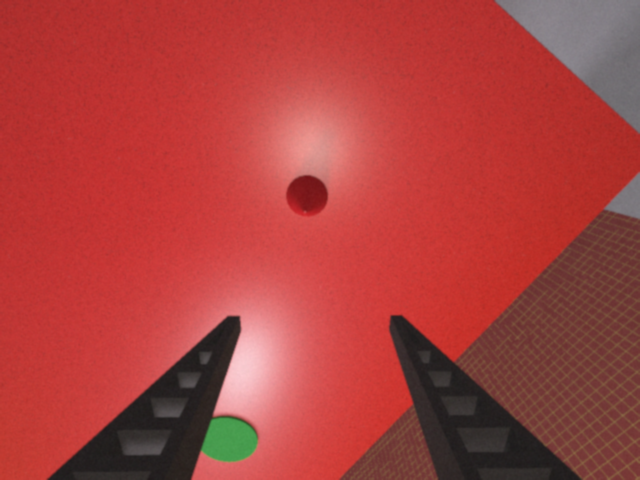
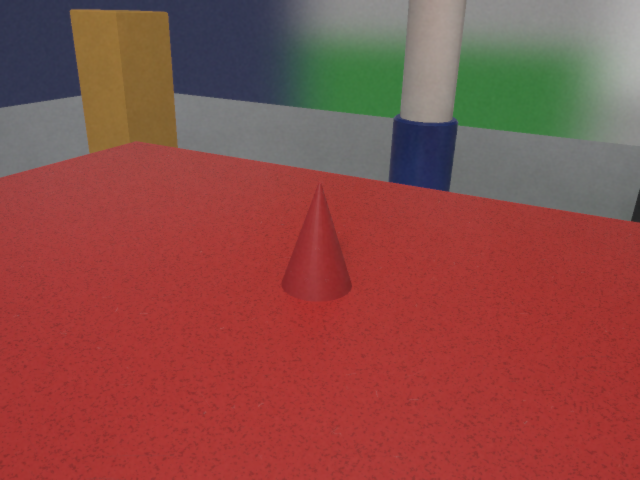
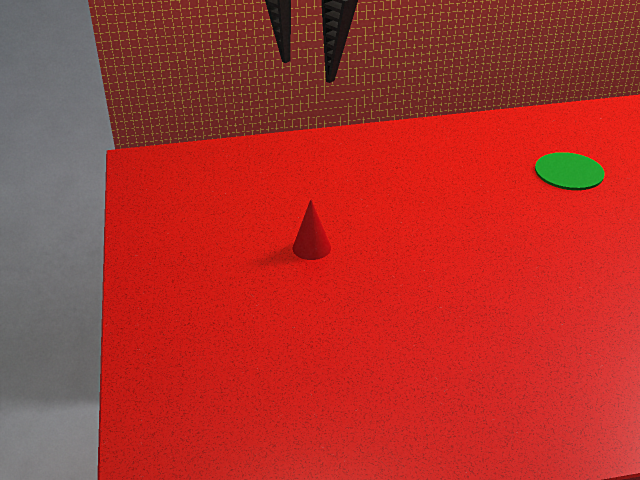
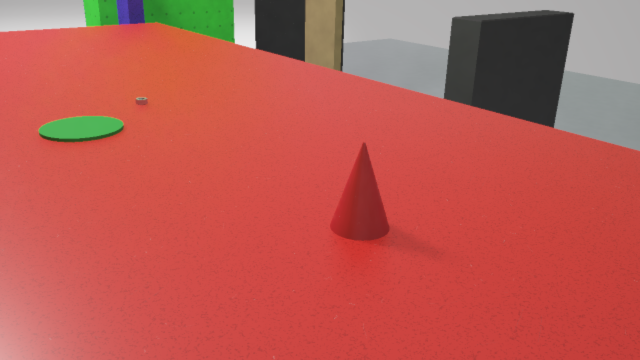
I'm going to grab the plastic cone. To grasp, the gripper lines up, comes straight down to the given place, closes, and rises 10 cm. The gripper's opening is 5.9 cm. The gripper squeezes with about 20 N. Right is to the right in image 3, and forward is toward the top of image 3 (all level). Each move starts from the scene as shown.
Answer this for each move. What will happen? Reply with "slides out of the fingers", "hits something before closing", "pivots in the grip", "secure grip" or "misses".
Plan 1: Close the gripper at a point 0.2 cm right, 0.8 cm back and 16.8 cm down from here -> secure grip
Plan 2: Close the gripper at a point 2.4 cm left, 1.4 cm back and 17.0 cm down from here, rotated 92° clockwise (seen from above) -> misses
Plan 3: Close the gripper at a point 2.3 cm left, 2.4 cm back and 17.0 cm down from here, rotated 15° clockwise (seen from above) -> misses
